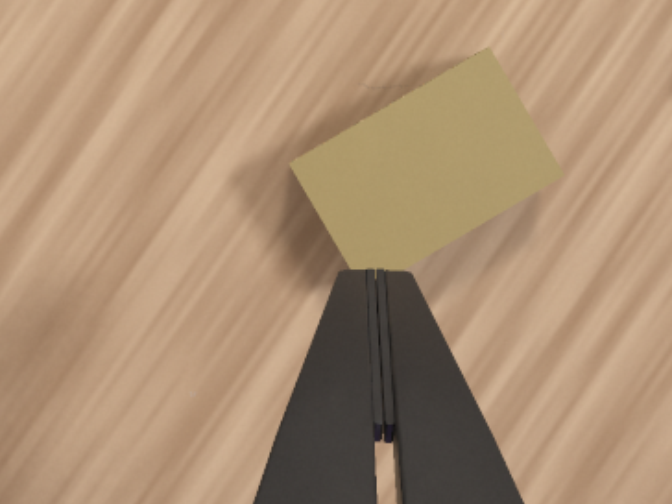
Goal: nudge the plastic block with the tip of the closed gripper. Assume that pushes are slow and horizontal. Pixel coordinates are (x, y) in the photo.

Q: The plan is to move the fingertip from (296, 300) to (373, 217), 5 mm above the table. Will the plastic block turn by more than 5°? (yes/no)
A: no
